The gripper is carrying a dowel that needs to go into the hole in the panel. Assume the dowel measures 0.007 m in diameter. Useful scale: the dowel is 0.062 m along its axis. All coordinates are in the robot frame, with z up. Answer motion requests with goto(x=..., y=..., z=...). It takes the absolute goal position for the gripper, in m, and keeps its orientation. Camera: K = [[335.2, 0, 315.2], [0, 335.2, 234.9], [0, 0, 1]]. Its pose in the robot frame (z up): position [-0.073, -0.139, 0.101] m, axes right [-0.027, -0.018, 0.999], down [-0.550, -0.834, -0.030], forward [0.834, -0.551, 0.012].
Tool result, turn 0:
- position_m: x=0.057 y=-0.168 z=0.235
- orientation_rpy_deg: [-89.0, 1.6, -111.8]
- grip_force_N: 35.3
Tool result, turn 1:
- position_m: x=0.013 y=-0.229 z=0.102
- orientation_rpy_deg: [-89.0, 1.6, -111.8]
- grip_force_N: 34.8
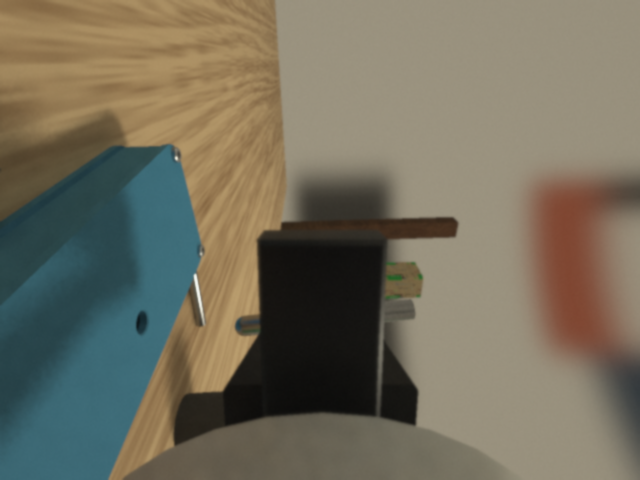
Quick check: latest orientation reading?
[-89.0, 1.6, -111.8]
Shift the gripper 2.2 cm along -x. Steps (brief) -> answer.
Now at x=0.013 y=-0.229 z=0.102
Move by x=-0.022 y=0.000 z=0.000
x: 0.013 - 0.022 = -0.009
y: -0.229 + 0.000 = -0.229
z: 0.102 + 0.000 = 0.102
Answer: goto(x=-0.009, y=-0.229, z=0.102)
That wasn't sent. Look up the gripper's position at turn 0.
x=0.057 y=-0.168 z=0.235
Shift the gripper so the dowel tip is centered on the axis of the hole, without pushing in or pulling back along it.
goto(x=0.014, y=-0.226, z=0.102)
